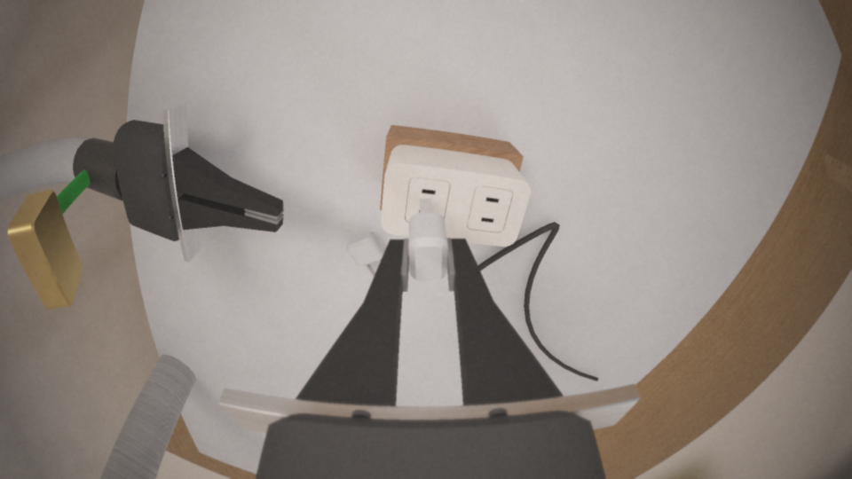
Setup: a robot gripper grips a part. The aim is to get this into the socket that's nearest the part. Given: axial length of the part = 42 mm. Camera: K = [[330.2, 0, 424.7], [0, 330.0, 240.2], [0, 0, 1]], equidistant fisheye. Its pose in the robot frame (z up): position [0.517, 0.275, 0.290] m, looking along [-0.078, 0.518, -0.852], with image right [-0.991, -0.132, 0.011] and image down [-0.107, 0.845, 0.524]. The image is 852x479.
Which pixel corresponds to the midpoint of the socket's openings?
(427, 202)
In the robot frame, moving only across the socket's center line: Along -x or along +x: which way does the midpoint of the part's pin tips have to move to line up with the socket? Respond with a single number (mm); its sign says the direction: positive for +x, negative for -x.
-0.8
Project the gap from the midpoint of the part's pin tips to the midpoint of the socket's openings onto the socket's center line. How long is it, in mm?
7.1 mm
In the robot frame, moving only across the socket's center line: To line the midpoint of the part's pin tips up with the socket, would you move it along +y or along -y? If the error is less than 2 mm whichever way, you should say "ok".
ok
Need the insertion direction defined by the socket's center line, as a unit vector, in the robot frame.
[0.00, 0.00, -1.00]
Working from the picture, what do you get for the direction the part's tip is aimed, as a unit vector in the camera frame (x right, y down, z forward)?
[-0.03, -0.64, 0.77]
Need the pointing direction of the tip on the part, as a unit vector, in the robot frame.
[0.04, -0.14, -0.99]
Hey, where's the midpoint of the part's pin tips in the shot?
(425, 209)
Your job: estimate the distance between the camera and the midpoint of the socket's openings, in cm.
18.1 cm
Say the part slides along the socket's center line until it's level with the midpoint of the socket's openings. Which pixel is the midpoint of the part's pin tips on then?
(425, 203)
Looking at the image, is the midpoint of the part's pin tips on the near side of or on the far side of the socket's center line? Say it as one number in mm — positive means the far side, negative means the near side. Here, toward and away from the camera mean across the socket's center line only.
0.7
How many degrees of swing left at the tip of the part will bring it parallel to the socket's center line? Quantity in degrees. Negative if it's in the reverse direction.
-1
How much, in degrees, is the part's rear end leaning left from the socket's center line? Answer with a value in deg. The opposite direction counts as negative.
-1
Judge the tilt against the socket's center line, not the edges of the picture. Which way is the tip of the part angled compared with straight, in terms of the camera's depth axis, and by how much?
Toward the camera, 8°
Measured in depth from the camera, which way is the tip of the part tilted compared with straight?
Toward the camera
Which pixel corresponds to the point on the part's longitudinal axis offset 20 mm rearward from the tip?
(426, 232)
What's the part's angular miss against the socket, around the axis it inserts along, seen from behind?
8 degrees counterclockwise
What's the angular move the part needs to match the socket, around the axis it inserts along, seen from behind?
8 degrees clockwise
